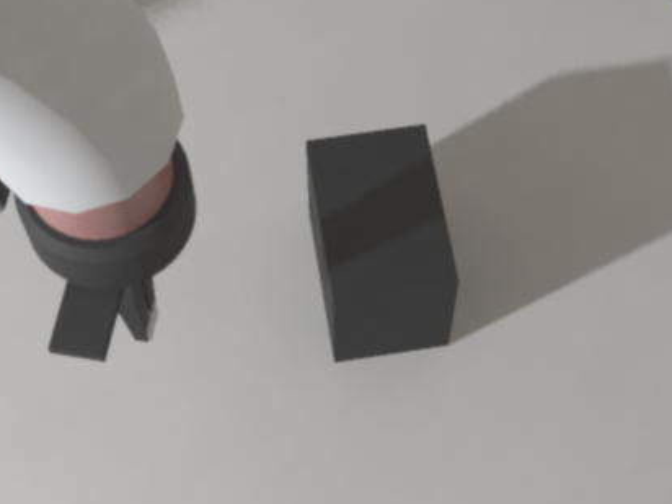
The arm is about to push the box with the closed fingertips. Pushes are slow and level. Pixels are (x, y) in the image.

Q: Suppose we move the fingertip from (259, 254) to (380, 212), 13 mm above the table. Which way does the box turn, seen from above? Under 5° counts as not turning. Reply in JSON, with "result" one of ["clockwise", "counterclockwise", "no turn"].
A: {"result": "clockwise"}
